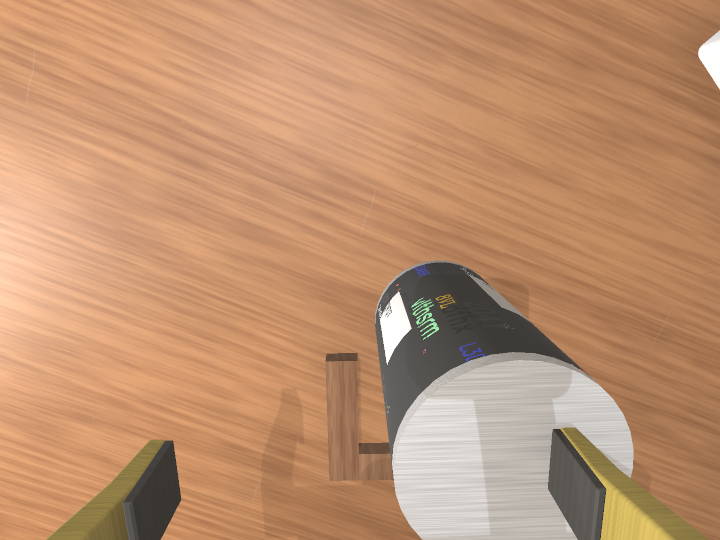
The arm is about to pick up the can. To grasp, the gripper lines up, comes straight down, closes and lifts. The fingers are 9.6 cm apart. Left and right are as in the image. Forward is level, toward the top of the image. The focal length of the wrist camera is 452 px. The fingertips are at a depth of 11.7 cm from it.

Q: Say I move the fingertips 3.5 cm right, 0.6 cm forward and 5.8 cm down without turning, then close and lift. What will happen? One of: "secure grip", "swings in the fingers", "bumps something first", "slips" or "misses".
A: secure grip

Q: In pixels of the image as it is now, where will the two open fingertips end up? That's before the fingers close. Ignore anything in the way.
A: [327, 354] and [580, 347]

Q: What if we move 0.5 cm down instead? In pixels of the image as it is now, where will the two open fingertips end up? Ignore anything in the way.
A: [184, 458] and [542, 447]

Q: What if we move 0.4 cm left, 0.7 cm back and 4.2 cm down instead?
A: [213, 408] and [484, 400]
